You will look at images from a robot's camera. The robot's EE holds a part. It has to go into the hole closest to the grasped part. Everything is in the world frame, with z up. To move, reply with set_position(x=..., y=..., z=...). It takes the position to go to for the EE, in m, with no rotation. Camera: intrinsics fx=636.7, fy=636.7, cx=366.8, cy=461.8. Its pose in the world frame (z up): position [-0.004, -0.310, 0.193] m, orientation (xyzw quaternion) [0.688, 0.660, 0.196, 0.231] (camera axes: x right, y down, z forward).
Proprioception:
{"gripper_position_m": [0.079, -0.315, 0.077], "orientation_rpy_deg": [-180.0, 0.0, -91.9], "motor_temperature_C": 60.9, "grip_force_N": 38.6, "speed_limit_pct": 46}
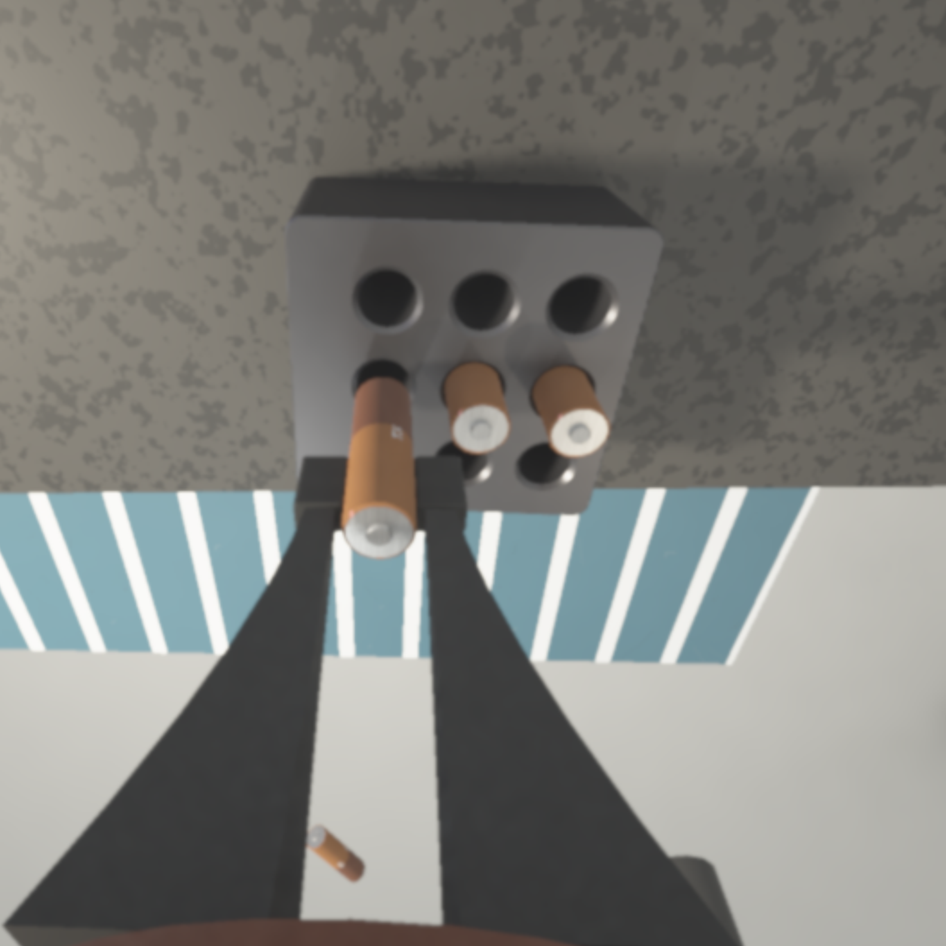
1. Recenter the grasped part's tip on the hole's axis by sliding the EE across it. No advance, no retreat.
set_position(x=0.079, y=-0.315, z=0.077)

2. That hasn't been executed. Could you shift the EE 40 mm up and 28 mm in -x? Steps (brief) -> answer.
Now at [0.079, -0.315, 0.077]
Move by [-0.028, 0.000, 0.040]
x: 0.079 - 0.028 = 0.051
y: -0.315 + 0.000 = -0.315
z: 0.077 + 0.040 = 0.117
=> set_position(x=0.051, y=-0.315, z=0.117)

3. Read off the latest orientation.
[-180.0, 0.0, -91.9]
